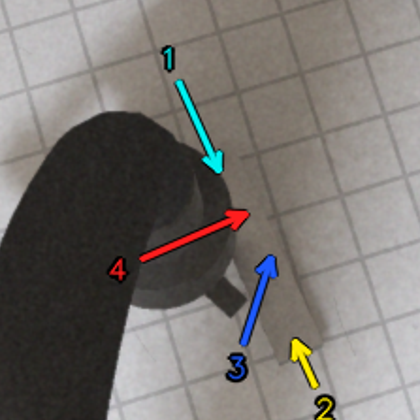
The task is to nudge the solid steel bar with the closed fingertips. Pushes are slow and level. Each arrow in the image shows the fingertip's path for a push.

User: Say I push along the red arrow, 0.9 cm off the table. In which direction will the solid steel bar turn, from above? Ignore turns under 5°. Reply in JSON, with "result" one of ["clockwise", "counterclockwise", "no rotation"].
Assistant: {"result": "clockwise"}
